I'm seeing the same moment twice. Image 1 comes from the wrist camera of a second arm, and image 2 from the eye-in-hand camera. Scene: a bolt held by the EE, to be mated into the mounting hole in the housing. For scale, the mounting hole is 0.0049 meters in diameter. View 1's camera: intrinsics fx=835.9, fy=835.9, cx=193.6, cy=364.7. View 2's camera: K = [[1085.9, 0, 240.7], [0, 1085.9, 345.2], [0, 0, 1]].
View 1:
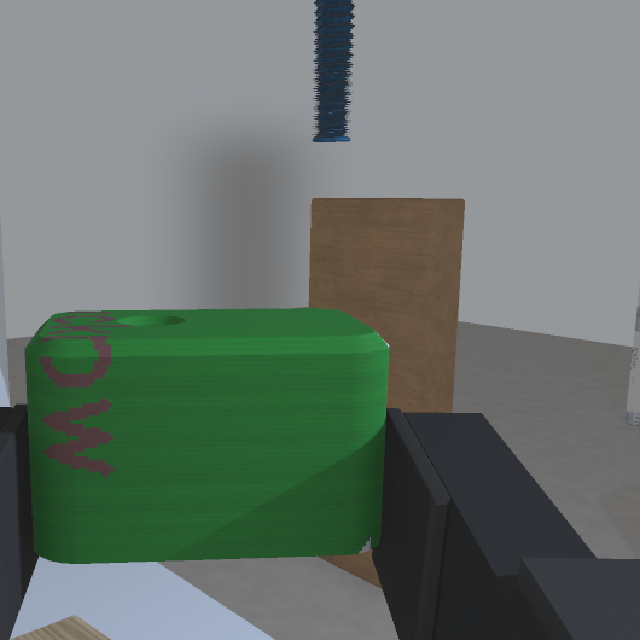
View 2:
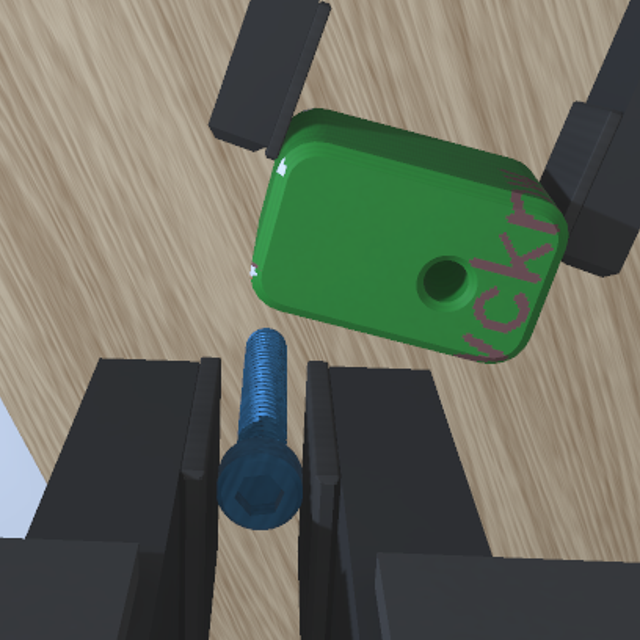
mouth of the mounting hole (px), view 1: [151, 320]
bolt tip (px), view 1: [331, 142]
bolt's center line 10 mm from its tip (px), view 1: [333, 35]
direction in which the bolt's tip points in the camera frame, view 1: [0.02, 0.97, 0.25]
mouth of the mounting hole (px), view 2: [446, 284]
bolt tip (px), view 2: [266, 346]
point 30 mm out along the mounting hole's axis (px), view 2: [485, 406]
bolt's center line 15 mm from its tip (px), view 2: [263, 410]
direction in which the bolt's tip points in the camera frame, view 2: [0.04, -0.36, 0.93]
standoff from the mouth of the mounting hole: 16.9 mm
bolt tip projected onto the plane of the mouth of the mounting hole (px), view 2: [273, 285]
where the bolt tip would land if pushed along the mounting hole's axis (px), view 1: [326, 310]

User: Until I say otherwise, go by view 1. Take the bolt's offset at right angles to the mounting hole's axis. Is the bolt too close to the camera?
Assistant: No.

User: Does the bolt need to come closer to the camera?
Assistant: Yes.

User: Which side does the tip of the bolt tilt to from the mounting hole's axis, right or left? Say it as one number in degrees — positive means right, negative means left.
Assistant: 1

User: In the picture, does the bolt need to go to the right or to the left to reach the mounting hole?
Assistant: It needs to go to the left.

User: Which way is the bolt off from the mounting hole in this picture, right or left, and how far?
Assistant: Right, 17.4 mm

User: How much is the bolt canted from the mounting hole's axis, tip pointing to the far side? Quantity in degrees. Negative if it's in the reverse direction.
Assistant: 3
